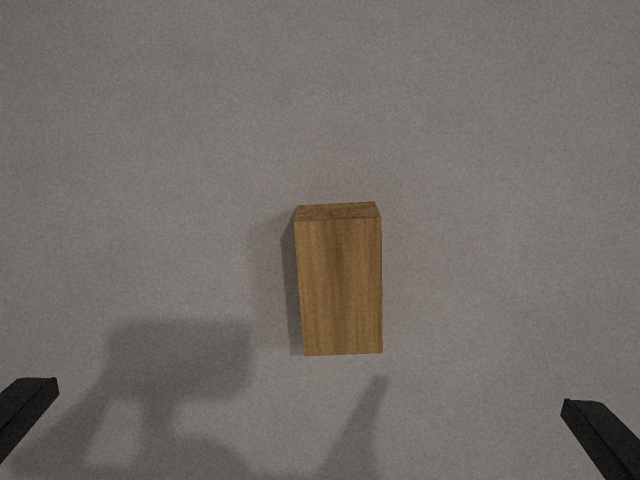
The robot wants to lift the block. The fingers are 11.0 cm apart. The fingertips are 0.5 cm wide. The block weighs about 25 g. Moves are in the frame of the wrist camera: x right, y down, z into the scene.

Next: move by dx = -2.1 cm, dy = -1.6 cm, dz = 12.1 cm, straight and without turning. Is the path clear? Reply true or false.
false

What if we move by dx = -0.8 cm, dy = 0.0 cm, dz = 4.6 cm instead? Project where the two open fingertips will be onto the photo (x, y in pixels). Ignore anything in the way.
(118, 338) and (460, 353)

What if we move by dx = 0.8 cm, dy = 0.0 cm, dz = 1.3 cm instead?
(121, 368) and (564, 386)

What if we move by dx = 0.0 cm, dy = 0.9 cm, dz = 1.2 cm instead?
(86, 405) and (535, 424)
